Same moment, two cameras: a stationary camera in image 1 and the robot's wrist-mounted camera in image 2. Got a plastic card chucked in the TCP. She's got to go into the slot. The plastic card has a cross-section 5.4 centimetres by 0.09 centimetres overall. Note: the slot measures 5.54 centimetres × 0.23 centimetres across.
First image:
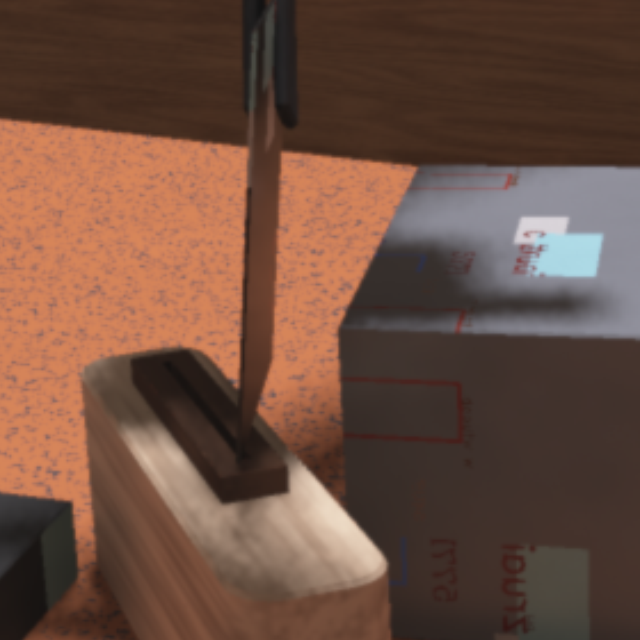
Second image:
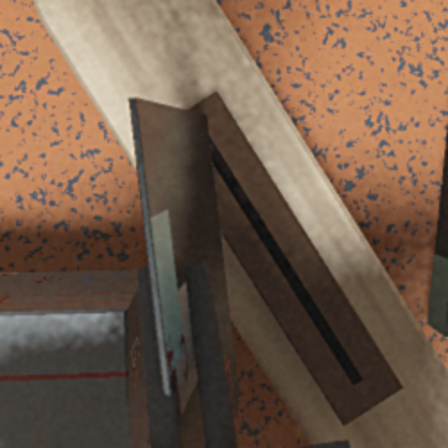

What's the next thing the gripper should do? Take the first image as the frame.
Tilt the plastic card's back end 5° left, pivoting on its tip. Roll it 26° counterclockwise, as seen from its back end. Move the plastic card 11 mm left and 3 mm away from the camera. Then slide it straight in.
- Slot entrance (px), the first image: (203, 407)
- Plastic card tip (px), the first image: (255, 409)
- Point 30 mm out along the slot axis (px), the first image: (194, 271)
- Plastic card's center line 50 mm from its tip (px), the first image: (264, 177)
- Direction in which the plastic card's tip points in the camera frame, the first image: [-0.01, 0.96, 0.27]
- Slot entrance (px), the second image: (280, 260)
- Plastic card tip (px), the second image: (221, 258)
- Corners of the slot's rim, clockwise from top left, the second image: (197, 139), (207, 132), (363, 379), (353, 385)
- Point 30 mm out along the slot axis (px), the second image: (293, 276)
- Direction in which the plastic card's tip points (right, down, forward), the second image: [0.02, -0.04, 1.00]
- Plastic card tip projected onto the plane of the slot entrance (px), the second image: (221, 258)
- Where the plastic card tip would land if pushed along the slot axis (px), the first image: (255, 410)
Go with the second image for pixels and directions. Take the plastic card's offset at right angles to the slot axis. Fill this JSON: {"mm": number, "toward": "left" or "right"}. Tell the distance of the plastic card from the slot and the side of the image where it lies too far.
{"mm": 11, "toward": "left"}
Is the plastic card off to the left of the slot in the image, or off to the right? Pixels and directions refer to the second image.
It's off to the left.
